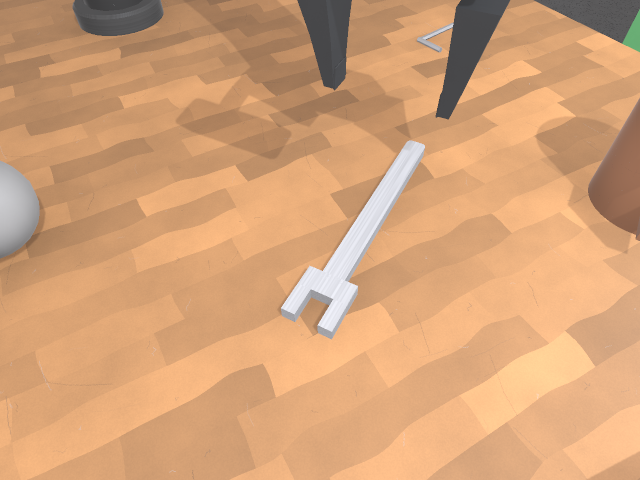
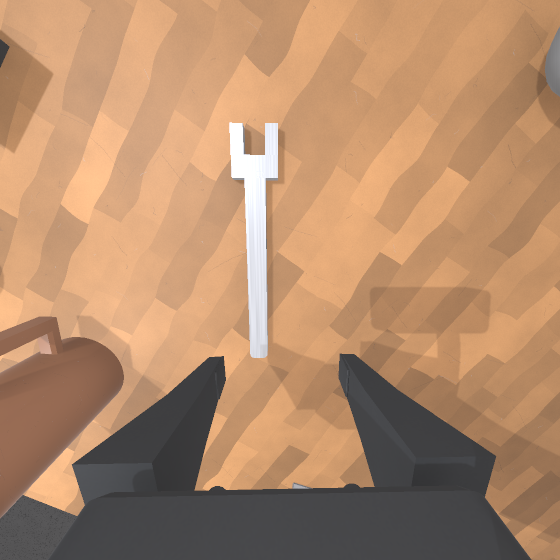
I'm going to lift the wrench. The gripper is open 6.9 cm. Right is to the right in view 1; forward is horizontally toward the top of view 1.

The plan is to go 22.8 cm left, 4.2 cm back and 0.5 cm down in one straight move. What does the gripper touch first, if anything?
Nothing
